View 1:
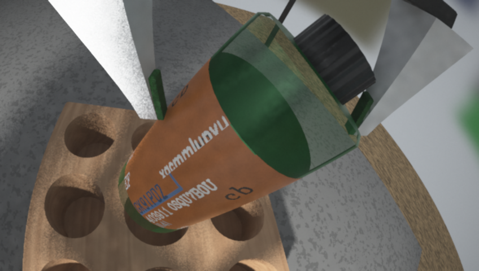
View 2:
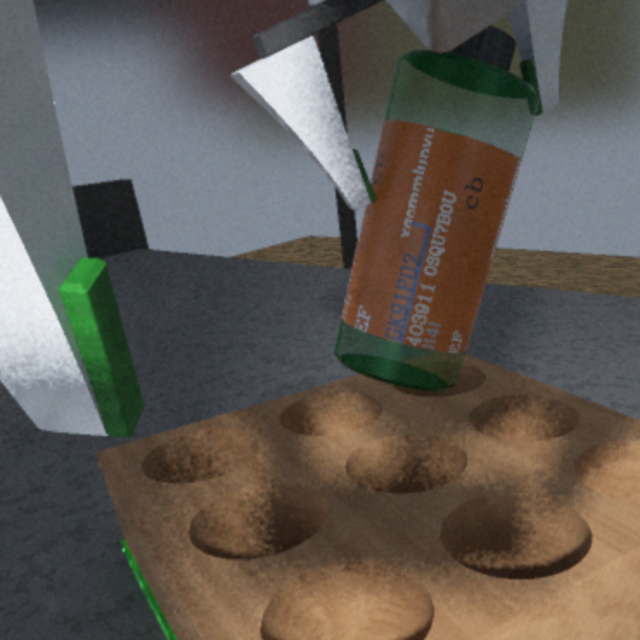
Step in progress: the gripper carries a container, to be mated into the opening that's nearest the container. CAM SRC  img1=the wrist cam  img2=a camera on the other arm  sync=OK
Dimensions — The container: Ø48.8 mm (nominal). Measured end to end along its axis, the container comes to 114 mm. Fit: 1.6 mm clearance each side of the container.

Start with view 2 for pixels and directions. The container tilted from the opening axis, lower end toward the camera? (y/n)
yes
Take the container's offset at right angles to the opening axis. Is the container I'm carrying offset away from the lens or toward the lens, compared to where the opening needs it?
It's offset toward the lens.
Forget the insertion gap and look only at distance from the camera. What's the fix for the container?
Move it away from the camera.
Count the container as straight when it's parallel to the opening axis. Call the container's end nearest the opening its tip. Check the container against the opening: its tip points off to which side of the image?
Left
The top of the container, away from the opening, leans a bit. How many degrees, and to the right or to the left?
18° to the right
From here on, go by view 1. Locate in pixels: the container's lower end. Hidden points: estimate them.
[157, 191]
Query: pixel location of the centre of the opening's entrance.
[157, 212]
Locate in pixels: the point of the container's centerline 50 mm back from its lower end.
[208, 153]
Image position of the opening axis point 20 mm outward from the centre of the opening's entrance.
[159, 203]
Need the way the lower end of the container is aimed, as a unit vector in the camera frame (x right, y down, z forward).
[-0.69, 0.51, 0.51]
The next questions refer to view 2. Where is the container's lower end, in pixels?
[394, 371]
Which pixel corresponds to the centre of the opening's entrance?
[406, 461]
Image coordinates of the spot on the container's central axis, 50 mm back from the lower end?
[428, 238]
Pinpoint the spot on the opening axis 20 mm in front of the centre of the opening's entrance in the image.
[403, 418]
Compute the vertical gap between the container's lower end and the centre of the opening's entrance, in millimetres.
41.0 mm
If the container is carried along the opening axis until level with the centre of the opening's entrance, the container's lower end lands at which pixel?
[401, 463]
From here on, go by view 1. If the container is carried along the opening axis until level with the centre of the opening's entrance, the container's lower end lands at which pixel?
[154, 213]
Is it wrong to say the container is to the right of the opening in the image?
Yes
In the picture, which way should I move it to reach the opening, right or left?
right
